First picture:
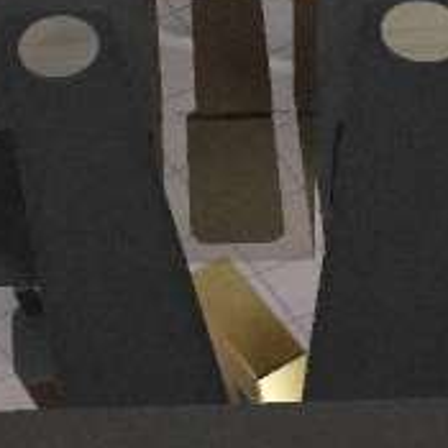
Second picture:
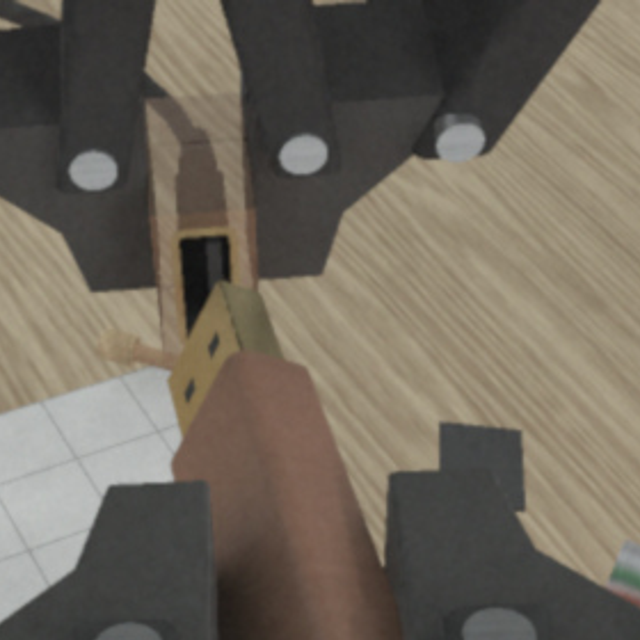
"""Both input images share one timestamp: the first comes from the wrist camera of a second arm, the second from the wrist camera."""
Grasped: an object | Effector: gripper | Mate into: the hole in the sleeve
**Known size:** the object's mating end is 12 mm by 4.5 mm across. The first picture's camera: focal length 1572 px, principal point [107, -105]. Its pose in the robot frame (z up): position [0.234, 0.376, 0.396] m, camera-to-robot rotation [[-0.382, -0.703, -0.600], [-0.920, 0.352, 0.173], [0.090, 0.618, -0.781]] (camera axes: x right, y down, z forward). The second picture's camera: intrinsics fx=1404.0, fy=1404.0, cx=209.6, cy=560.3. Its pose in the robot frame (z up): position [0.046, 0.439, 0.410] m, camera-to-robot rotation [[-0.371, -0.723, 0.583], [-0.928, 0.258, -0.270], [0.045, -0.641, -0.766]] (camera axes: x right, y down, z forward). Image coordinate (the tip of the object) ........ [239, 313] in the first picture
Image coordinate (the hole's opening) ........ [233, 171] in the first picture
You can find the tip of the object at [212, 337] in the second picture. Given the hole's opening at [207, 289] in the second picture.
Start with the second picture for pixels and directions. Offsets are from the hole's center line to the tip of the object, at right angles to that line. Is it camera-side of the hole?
Yes.
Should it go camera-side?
No.
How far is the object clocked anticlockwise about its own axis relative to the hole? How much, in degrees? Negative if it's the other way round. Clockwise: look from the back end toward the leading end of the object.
-28
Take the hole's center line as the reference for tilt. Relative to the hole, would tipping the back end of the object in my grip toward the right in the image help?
No
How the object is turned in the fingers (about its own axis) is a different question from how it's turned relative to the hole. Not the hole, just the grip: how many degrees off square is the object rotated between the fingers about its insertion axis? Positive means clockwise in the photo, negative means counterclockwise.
28°
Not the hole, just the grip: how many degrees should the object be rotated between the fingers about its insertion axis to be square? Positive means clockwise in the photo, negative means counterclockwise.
-28°
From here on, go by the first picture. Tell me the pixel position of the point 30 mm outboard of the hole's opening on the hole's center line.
[240, 433]
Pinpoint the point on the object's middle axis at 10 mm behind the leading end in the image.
[258, 397]
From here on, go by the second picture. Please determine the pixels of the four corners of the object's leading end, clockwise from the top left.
[217, 278], [262, 291], [207, 392], [165, 381]
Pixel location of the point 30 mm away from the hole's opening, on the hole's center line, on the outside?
[224, 492]
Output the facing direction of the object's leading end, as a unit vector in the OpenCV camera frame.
[-0.18, -0.70, 0.69]
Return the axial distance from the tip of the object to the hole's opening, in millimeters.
11.9
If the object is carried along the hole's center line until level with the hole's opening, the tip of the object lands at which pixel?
[206, 264]
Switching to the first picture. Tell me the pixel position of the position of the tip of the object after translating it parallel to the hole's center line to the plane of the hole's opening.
[236, 200]
